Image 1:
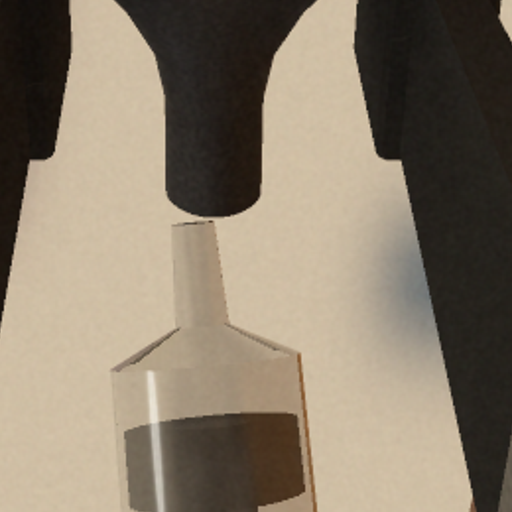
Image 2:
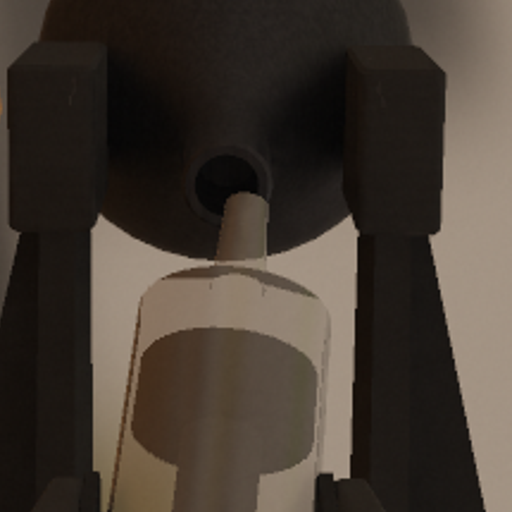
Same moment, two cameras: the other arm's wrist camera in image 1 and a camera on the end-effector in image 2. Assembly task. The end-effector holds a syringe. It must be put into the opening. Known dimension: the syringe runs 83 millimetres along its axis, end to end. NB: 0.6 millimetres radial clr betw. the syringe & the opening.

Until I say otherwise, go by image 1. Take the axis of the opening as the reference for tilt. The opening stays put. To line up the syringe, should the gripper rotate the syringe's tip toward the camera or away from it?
Rotate the tip 37° toward the camera.

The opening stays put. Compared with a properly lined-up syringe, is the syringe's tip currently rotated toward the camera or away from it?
The tip is rotated 37° away from the camera.

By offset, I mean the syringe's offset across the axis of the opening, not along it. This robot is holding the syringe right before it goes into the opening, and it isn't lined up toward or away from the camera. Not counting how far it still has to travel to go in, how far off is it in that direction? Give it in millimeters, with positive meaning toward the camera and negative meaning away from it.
+1.1 mm

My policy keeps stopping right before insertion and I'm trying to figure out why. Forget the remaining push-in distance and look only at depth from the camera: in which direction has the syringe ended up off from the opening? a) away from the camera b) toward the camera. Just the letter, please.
b

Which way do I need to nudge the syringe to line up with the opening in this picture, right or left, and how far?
Right, 1.9 mm

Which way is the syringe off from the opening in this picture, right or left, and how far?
Left, 1.9 mm

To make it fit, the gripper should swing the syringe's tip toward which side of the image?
Right
